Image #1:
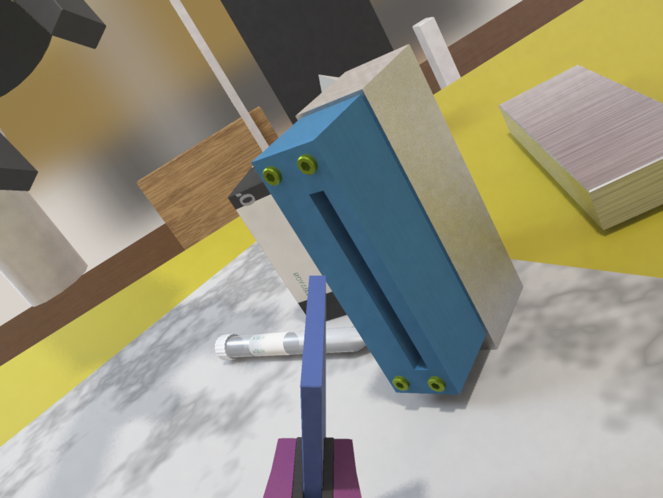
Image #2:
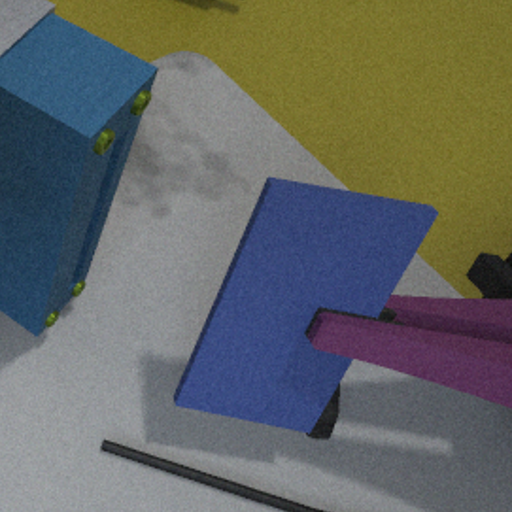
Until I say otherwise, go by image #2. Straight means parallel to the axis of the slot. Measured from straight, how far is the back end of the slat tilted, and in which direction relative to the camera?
21.3°, away from the camera
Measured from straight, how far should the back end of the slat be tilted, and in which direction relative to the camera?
21.3°, toward the camera
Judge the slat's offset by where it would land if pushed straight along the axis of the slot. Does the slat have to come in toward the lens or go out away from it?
in
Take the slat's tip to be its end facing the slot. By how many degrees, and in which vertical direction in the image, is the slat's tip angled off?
21.6° down
